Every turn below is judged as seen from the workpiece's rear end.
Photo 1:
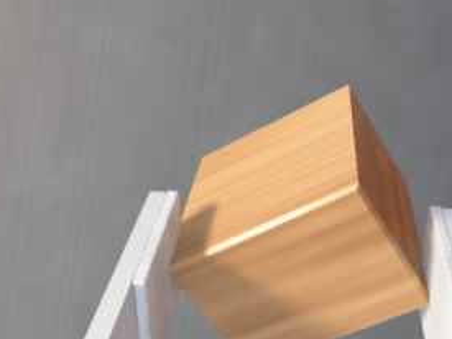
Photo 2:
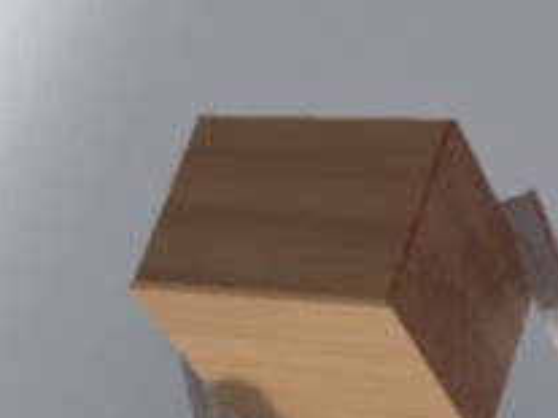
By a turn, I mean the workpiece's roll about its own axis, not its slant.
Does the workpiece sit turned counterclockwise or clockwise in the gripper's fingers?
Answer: Counterclockwise
